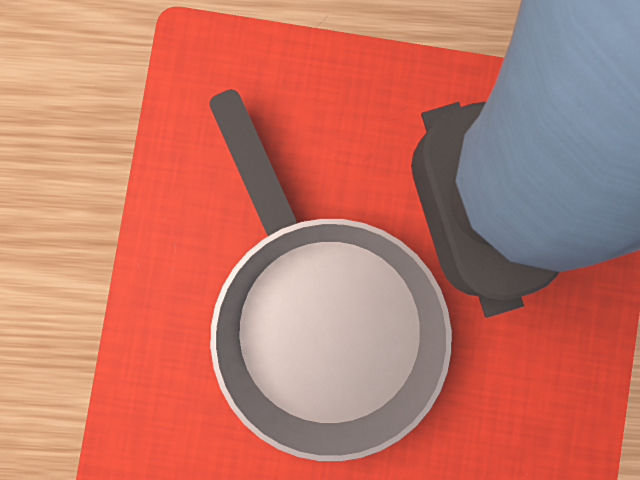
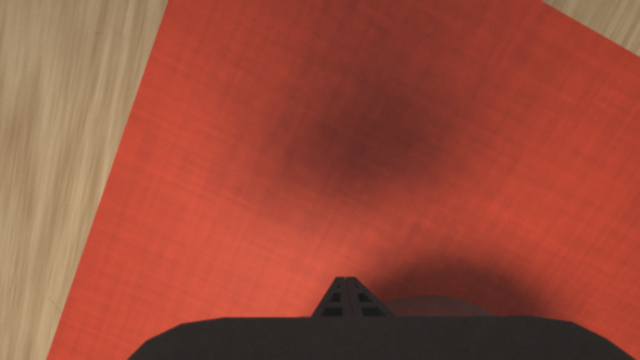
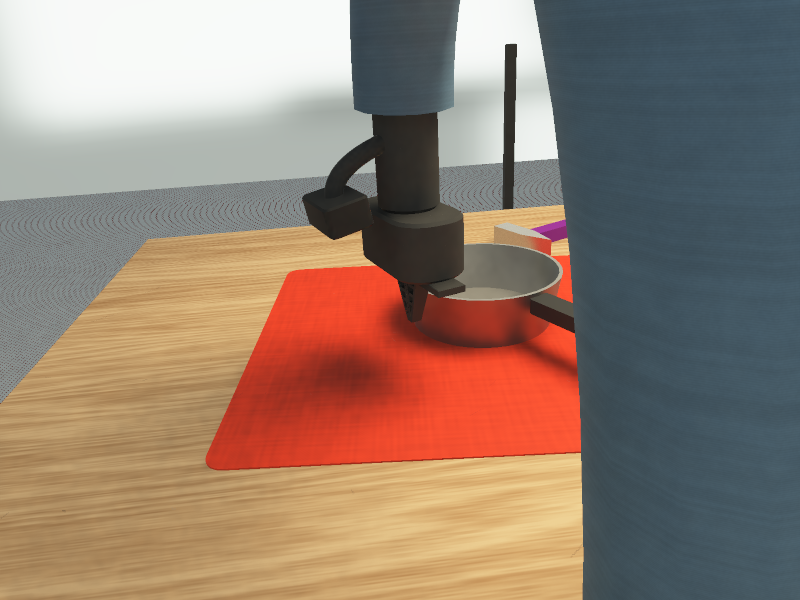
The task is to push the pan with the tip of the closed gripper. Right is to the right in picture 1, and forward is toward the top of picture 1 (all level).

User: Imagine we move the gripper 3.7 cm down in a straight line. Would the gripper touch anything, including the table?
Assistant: No.
